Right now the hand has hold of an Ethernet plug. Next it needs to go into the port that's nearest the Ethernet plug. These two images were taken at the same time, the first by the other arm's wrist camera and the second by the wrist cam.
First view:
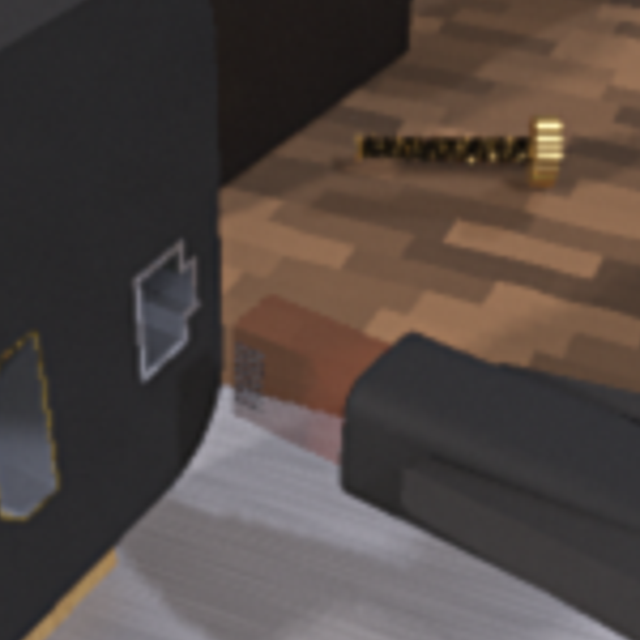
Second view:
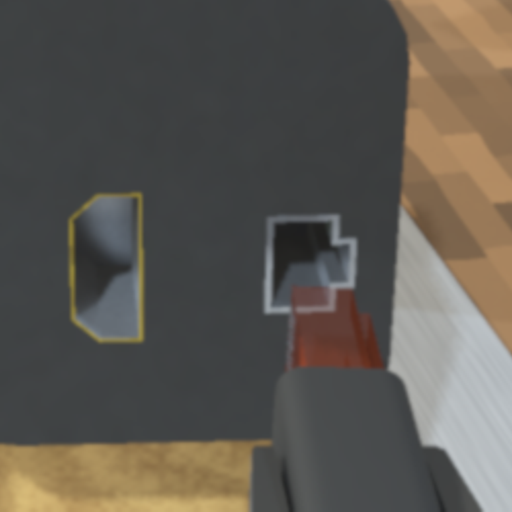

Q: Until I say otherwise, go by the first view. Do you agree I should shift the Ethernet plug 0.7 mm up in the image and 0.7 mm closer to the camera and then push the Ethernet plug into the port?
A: Not yet. Tilt the Ethernet plug's back end 3° up in the image, pivoting on its tip. Then make that move, and push it straight in.
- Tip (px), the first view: x=249, y=353
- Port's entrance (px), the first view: x=161, y=311
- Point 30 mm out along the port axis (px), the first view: x=416, y=411
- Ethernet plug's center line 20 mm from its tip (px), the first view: x=419, y=430
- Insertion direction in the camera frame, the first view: [-0.83, -0.34, 0.45]
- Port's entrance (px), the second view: x=301, y=264
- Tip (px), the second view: x=318, y=328
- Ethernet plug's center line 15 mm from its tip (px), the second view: x=336, y=421
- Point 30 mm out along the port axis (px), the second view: x=353, y=440
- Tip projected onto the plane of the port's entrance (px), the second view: x=301, y=271
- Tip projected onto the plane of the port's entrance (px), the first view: x=162, y=319
